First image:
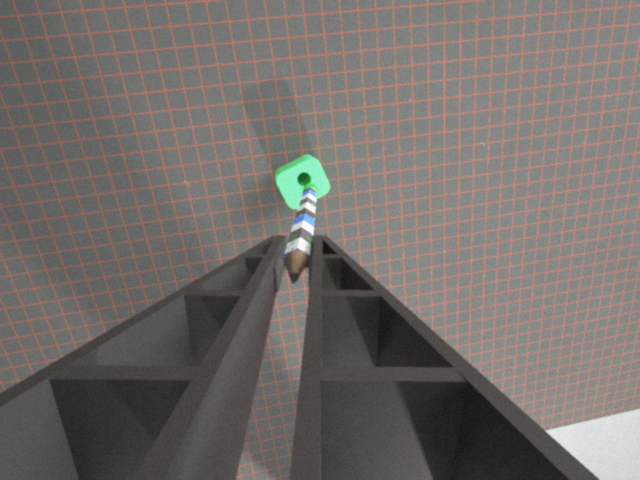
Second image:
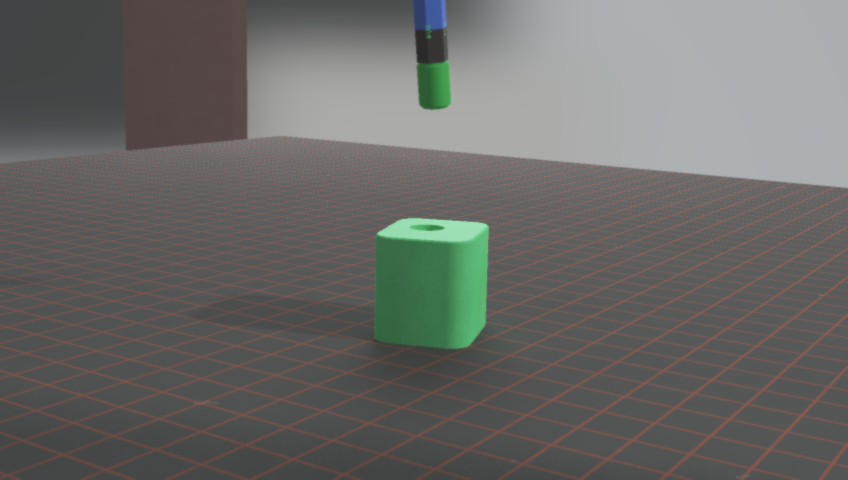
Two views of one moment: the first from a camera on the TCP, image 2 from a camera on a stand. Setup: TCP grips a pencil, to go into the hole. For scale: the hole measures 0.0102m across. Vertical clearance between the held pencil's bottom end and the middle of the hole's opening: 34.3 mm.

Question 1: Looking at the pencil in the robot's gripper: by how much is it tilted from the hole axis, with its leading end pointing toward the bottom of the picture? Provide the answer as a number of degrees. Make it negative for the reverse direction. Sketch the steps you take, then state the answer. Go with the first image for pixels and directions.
Leading end at (310, 190)
50 mm back along its center line: (306, 210)
If it were straight, that would be at (323, 207)
The difference has a component of 2.6 px toward the bottom of the picture
At about 2.08 px/mm, that's 2.6 / 2.08 = 1.2 mm
Its tail end leans asin(1.2 / 50) = 1° that way, so its leading end points toward the top of the picture
Answer: -1
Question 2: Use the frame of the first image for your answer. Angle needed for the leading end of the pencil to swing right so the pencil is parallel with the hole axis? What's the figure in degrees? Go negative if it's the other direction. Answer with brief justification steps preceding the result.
Leading end at (310, 190)
50 mm back along its center line: (306, 210)
If it were straight, that would be at (323, 207)
The difference has a component of 16.8 px left
At about 2.11 px/mm, that's 16.8 / 2.11 = 8.0 mm
Its tail end leans asin(8.0 / 50) = 9° that way, so its leading end points right
Answer: -9
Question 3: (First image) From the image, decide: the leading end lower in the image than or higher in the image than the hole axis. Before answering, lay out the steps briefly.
Leading end at (310, 190), hole at (304, 179)
Gap along the axis ≈ 34.3 mm
Pushed straight in, it lands at (304, 182)
Its miss has a component of 2.8 px toward the bottom of the picture
Scale that way ≈ 1.45 px/mm
Offset = 2.8 / 1.45 = 1.9 mm
Answer: lower
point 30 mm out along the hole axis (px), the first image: (309, 185)
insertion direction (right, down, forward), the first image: [-0.15, -0.29, 0.94]
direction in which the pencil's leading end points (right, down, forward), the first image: [0.01, -0.32, 0.95]
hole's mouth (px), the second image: (427, 227)
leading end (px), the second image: (435, 107)
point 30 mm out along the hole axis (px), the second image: (429, 121)
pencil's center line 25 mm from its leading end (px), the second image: (429, 15)
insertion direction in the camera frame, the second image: [-0.02, 0.98, 0.19]
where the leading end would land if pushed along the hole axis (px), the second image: (432, 228)
